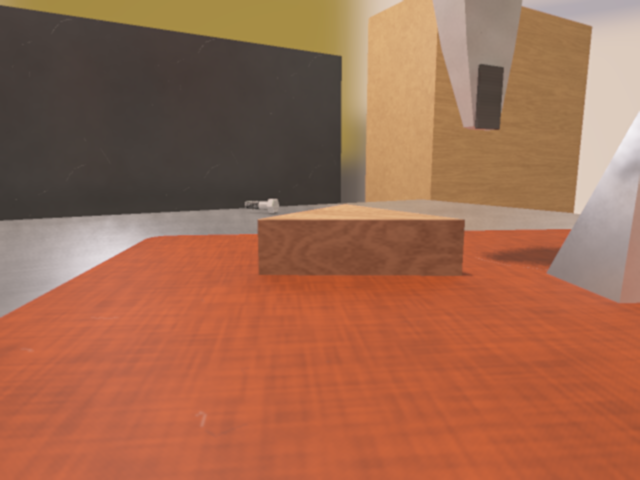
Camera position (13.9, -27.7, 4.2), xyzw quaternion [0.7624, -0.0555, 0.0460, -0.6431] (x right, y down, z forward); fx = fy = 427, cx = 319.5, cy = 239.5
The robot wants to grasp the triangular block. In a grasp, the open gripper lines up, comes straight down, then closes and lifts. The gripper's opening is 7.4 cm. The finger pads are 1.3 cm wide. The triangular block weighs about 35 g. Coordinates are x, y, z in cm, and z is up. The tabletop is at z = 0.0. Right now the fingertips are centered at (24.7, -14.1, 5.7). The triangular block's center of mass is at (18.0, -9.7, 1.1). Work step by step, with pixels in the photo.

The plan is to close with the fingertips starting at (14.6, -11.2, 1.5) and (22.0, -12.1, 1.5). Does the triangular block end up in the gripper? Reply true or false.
Open fingertips: (278, 237) and (466, 236)
Their height above the table: 1.5 cm
Way in: a finger hits the triangular block at (274, 219).
Answer: false
